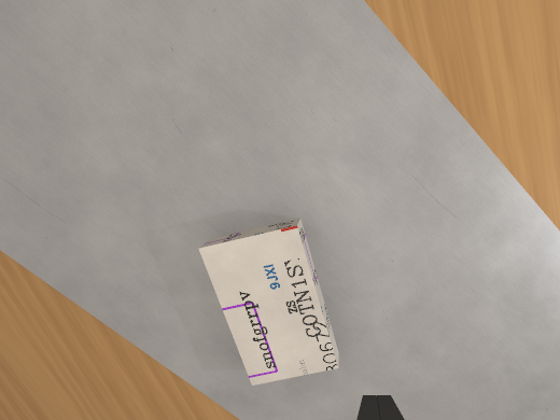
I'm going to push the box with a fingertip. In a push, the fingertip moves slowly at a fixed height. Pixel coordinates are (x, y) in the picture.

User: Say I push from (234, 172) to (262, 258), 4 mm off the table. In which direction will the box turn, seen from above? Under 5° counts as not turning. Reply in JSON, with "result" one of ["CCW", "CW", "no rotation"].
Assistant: {"result": "no rotation"}
